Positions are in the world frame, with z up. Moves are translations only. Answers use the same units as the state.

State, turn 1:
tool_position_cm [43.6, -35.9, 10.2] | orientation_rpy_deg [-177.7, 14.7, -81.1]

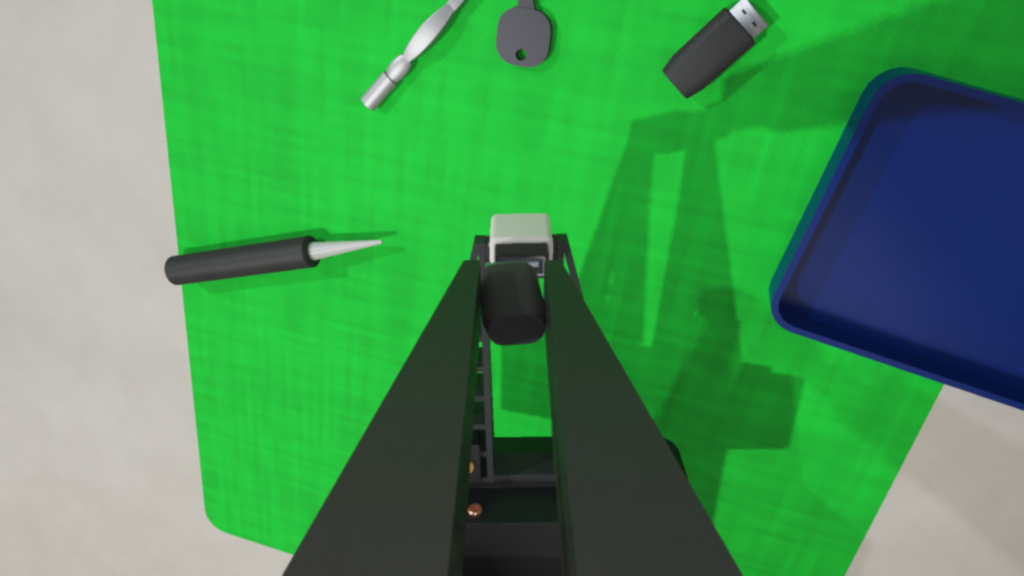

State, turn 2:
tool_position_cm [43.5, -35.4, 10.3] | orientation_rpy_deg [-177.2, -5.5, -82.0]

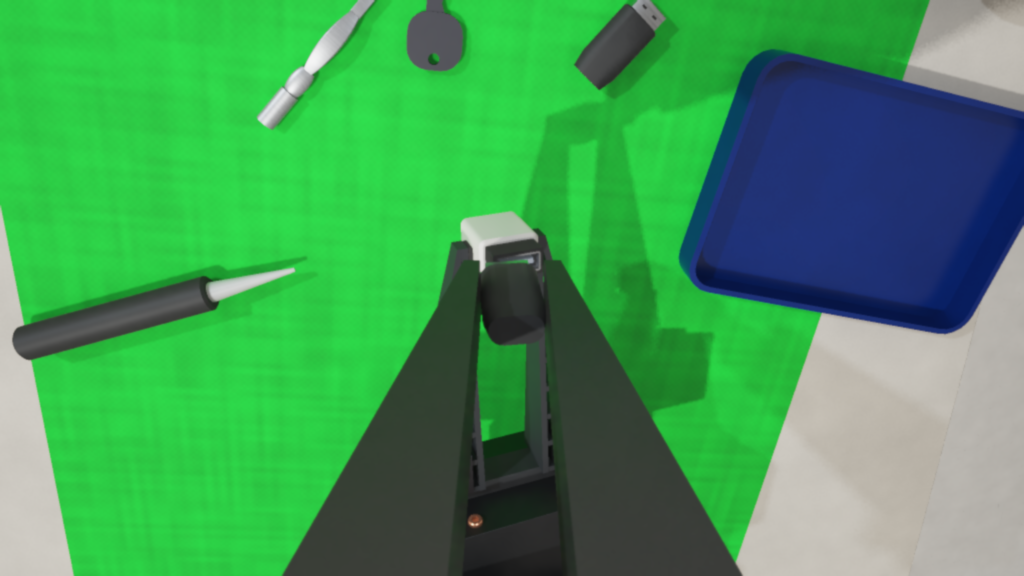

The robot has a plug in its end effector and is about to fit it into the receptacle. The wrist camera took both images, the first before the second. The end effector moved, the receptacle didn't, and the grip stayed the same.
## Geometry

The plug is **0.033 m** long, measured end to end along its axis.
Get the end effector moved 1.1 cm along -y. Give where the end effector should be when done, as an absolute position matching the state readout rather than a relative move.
[43.5, -36.5, 10.3]
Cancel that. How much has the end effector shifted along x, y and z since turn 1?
[-0.1, 0.5, 0.1]
